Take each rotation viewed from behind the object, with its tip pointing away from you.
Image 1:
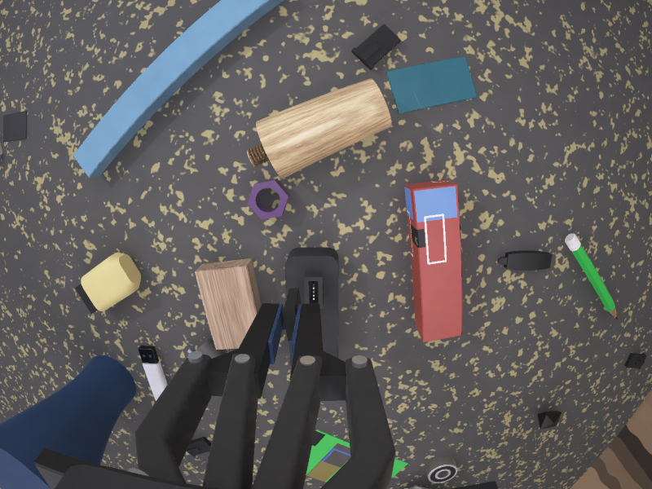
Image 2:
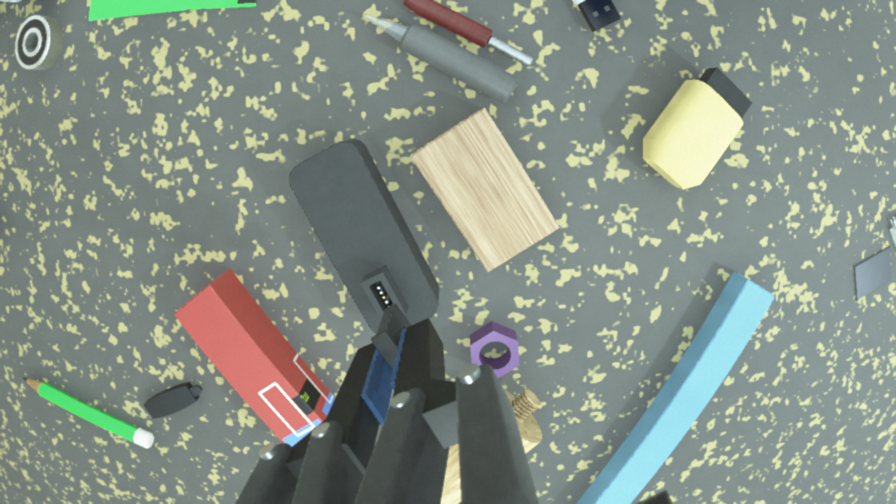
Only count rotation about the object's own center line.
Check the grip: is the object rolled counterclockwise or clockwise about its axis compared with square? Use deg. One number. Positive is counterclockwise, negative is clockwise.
+7

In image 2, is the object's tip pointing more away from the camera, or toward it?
away
